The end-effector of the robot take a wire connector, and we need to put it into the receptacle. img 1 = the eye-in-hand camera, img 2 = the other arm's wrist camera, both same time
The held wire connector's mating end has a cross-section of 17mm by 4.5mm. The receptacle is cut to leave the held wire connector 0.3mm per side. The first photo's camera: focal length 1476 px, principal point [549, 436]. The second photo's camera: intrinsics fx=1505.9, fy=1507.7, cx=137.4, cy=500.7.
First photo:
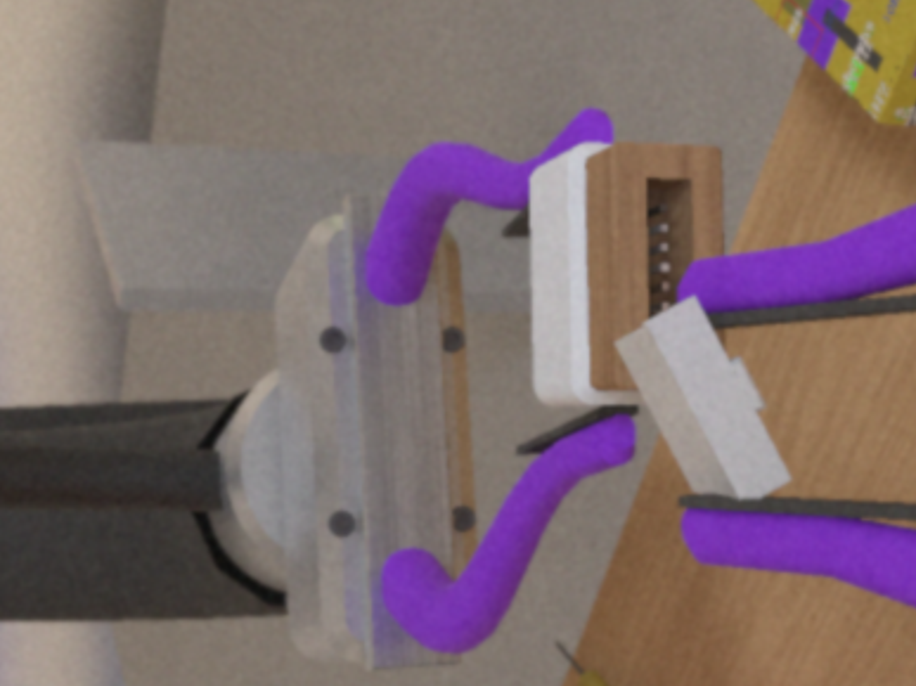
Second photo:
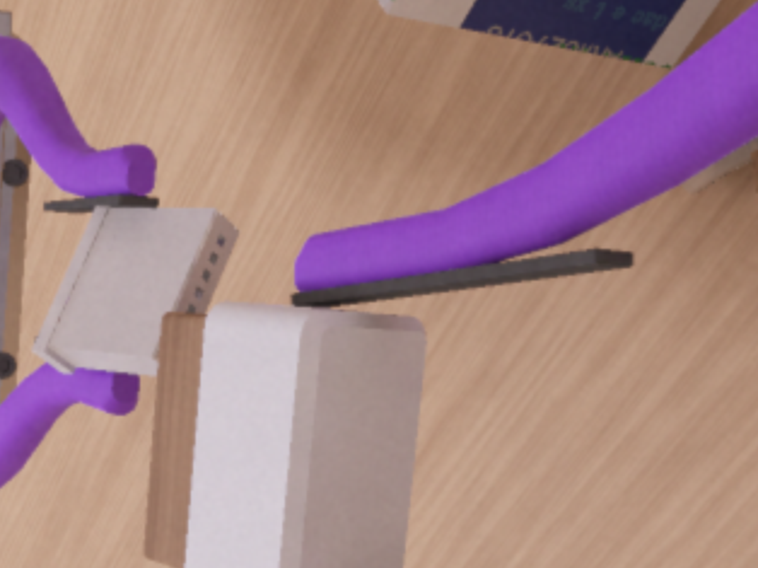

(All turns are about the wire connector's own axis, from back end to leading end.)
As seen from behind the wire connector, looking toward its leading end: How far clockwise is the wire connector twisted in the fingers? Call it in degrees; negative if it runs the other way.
-27.2

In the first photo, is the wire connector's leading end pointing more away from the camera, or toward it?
away

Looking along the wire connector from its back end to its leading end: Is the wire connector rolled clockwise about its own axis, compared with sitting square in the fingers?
no

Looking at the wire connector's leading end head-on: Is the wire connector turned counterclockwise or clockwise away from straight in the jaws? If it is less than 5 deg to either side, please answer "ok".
clockwise
